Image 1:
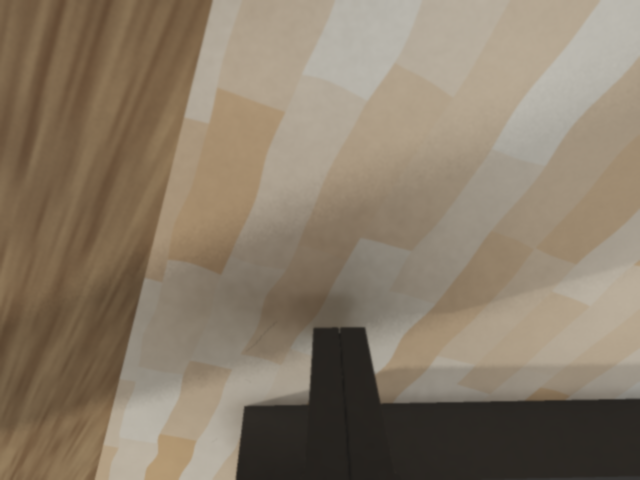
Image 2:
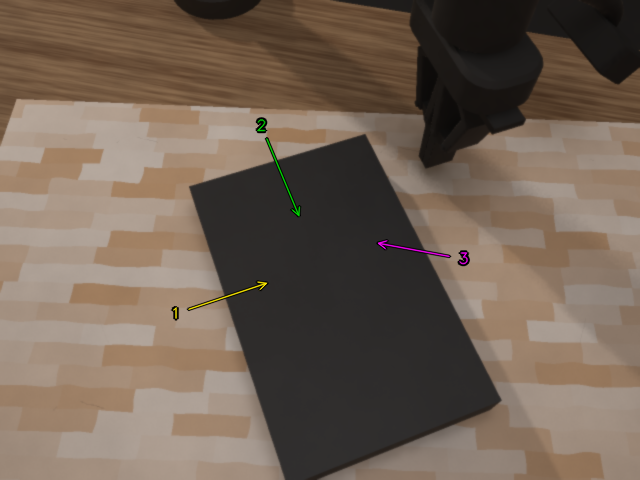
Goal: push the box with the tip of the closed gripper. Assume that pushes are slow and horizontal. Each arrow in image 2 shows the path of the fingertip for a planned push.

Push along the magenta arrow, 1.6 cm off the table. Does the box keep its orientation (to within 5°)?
No
